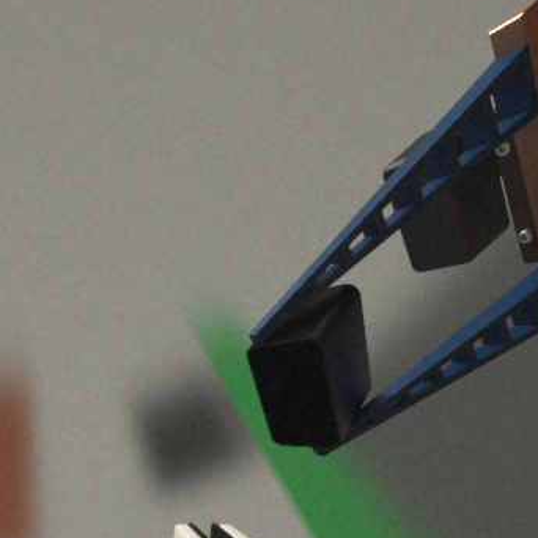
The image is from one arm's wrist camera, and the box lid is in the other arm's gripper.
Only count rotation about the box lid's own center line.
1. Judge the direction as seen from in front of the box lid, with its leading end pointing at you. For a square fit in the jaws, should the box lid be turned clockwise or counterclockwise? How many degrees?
14° counterclockwise
